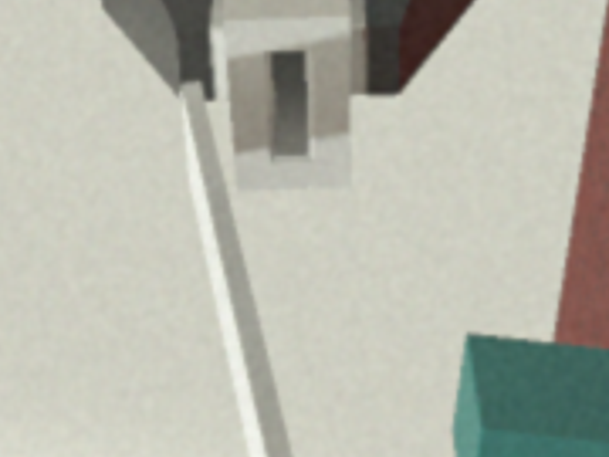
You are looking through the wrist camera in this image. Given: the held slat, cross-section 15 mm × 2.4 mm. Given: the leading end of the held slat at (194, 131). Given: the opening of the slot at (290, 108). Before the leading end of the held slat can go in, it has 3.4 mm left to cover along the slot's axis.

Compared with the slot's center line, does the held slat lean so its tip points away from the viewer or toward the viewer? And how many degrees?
Away, 4°
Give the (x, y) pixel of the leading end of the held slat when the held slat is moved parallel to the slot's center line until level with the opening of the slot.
(195, 114)
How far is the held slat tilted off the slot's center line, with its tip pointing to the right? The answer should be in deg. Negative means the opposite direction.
-10
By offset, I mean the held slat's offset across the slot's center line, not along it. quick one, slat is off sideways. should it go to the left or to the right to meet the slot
to the right
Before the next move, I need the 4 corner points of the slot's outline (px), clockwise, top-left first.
(270, 54), (306, 53), (309, 158), (275, 159)
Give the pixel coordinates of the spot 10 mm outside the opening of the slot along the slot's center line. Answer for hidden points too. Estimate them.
(291, 162)
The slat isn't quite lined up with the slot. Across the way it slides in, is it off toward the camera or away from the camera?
away
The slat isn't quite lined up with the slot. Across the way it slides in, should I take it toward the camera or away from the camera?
toward
